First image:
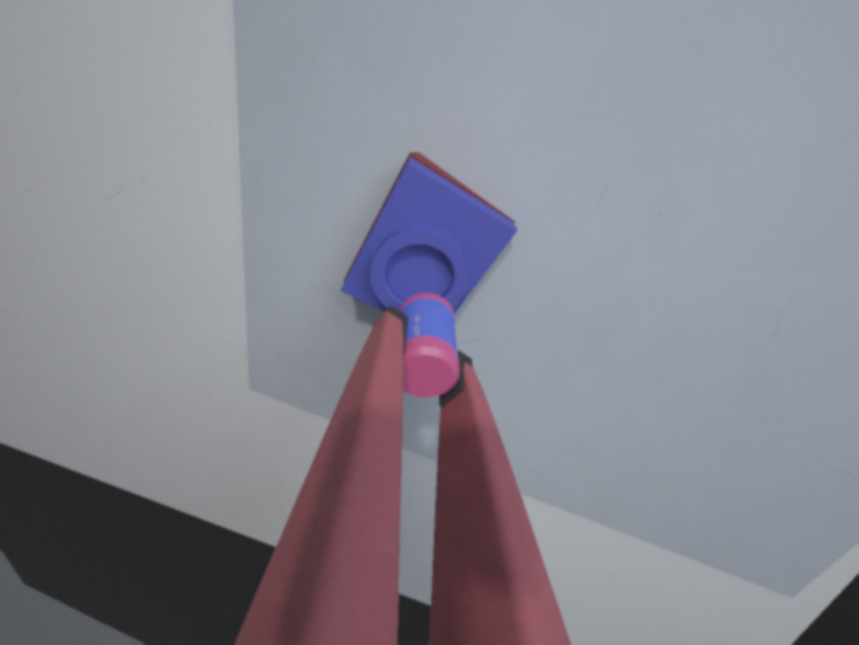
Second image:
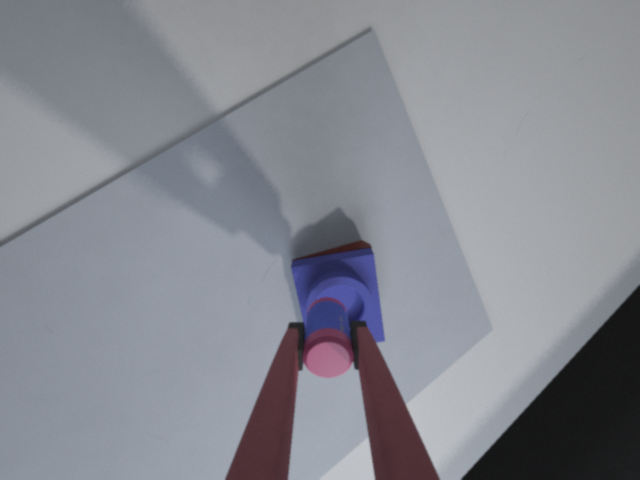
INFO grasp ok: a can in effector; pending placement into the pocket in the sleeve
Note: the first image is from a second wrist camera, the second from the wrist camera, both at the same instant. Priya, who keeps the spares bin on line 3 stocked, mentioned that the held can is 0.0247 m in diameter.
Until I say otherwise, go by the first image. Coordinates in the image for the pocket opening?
(419, 278)
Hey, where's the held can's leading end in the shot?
(426, 314)
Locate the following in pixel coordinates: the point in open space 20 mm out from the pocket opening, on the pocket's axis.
(418, 300)
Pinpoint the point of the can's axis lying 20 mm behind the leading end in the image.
(425, 342)
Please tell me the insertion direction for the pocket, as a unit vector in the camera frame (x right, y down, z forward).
[0.00, -0.55, 0.83]
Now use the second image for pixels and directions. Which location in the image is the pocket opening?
(340, 307)
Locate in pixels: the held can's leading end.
(326, 313)
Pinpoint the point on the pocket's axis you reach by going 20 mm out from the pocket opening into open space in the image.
(342, 325)
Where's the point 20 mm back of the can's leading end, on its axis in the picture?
(327, 333)
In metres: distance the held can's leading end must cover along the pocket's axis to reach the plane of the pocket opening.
0.016 m
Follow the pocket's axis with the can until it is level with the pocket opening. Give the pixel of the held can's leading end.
(326, 300)
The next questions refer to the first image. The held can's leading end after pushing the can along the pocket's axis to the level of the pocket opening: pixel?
(426, 297)
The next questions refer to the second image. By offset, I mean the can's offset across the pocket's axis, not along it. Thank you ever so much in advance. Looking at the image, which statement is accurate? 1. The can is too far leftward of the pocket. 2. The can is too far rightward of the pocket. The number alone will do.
1
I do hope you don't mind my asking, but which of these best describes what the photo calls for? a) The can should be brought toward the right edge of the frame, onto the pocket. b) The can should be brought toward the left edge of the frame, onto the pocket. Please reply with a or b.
a
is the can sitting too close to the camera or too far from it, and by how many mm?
too close to the camera, 6 mm
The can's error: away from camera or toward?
Toward the camera.
